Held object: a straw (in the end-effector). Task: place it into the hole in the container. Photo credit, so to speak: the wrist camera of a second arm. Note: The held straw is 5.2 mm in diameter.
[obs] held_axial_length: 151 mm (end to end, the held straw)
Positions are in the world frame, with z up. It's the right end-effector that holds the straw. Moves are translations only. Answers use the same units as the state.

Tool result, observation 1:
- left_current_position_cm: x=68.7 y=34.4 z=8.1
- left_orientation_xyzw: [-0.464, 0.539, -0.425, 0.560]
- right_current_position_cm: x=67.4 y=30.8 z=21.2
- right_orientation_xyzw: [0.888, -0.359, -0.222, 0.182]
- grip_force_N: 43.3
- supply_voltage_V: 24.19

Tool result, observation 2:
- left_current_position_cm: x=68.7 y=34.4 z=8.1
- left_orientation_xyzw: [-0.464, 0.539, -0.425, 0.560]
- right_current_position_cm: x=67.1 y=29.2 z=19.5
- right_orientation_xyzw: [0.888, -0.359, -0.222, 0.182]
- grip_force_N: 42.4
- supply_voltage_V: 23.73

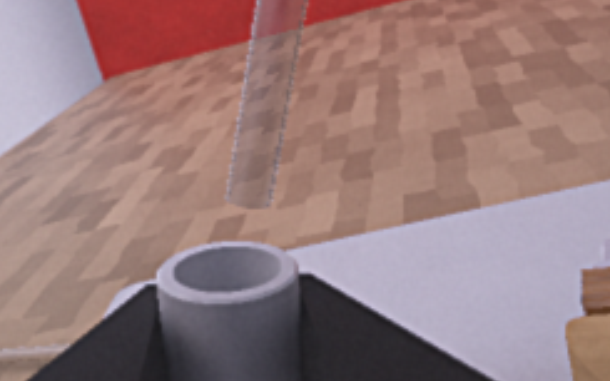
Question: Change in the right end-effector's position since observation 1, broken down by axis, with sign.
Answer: x=-0.3 y=-1.6 z=-1.7
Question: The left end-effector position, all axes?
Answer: x=68.7 y=34.4 z=8.1
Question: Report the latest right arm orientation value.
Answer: [0.888, -0.359, -0.222, 0.182]
